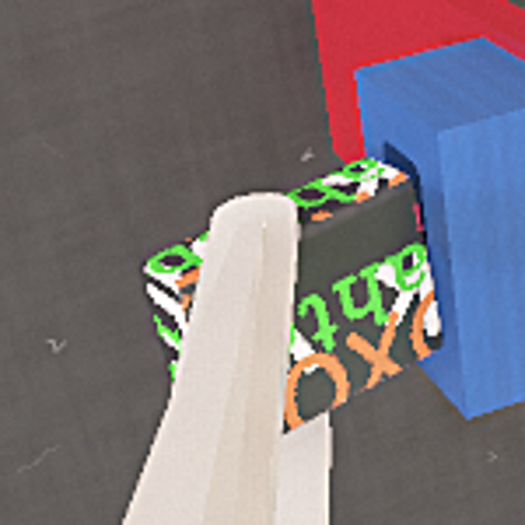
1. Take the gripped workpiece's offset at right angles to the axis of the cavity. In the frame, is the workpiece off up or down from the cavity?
down
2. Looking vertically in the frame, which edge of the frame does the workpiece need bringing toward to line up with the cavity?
The top edge
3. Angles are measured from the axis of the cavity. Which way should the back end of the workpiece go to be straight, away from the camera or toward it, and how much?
Away from the camera, 9 degrees.
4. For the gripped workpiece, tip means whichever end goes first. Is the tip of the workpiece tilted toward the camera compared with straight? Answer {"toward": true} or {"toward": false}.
{"toward": false}
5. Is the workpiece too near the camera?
Yes
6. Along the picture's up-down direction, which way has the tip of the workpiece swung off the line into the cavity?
Upward
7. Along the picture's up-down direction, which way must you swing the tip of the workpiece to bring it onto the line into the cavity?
Downward
